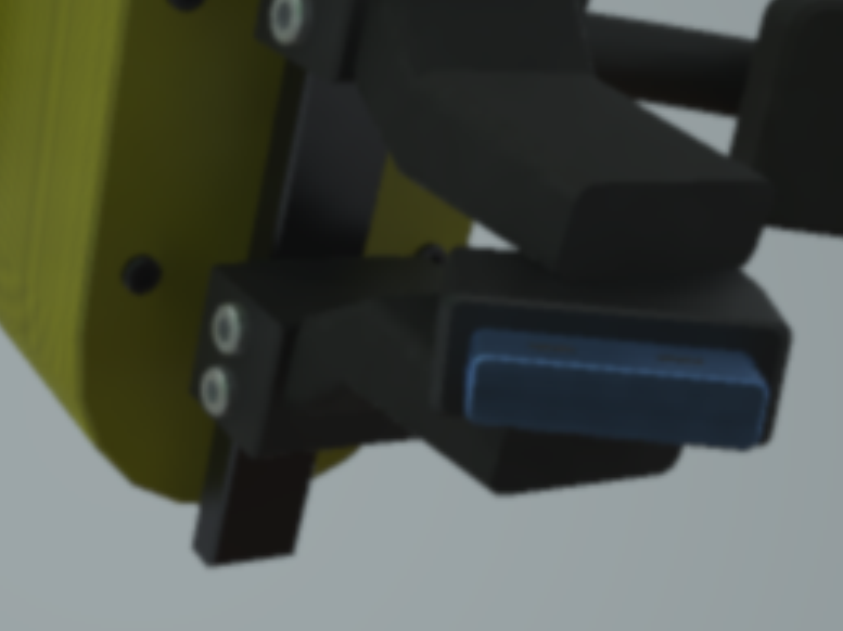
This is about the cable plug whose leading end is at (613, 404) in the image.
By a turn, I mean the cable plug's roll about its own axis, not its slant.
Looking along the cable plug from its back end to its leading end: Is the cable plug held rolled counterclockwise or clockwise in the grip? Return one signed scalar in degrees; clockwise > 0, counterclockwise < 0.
+8
